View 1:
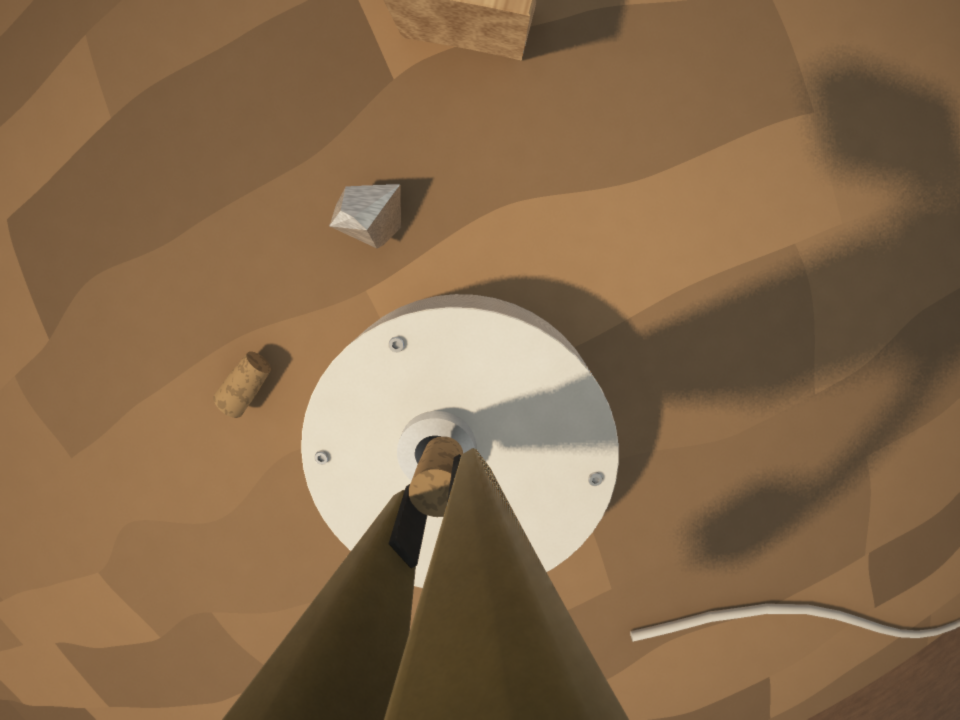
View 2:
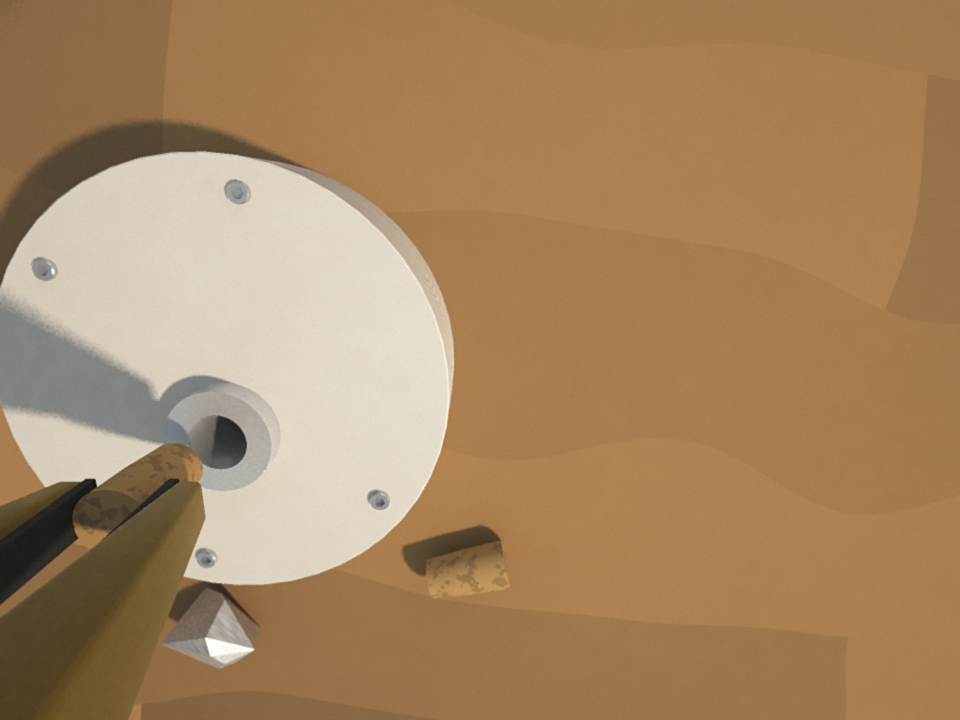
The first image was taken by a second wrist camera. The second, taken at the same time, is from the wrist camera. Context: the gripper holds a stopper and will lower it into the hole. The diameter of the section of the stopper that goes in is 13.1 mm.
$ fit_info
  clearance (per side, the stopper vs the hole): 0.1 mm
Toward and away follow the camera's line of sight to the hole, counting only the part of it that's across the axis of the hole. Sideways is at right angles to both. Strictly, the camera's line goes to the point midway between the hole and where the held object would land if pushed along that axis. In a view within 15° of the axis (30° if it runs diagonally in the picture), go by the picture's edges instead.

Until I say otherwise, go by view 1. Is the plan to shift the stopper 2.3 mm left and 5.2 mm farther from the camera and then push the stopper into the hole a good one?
Yes. It's already straight, so go ahead.
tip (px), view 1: (444, 454)
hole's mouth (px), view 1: (436, 455)
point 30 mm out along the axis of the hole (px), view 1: (424, 504)
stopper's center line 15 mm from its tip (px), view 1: (439, 478)
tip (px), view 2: (176, 466)
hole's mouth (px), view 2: (217, 442)
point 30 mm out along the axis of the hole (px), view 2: (146, 509)
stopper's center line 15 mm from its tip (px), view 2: (138, 501)
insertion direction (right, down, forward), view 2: [0.00, -0.27, 0.96]
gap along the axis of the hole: 8.6 mm
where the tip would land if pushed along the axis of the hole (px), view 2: (195, 450)
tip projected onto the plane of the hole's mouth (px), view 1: (446, 441)
